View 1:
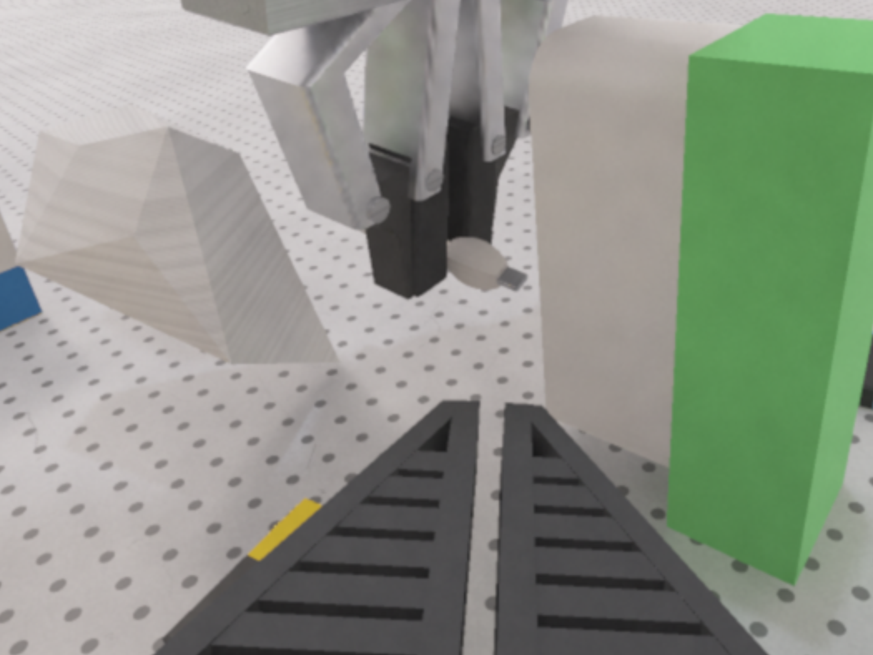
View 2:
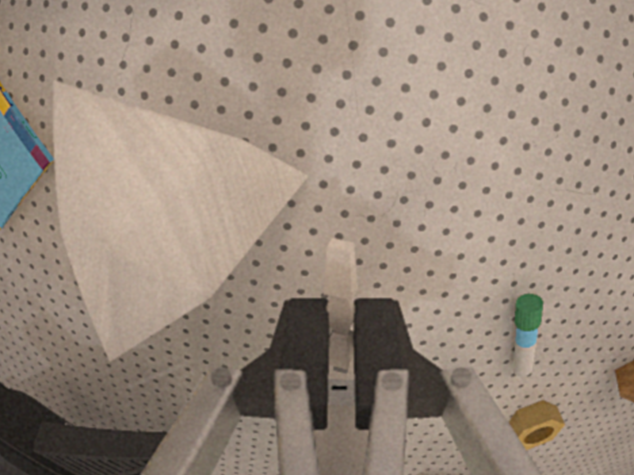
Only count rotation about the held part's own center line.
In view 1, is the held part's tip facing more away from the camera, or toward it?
Toward
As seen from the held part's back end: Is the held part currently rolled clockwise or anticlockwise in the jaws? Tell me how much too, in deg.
18° clockwise
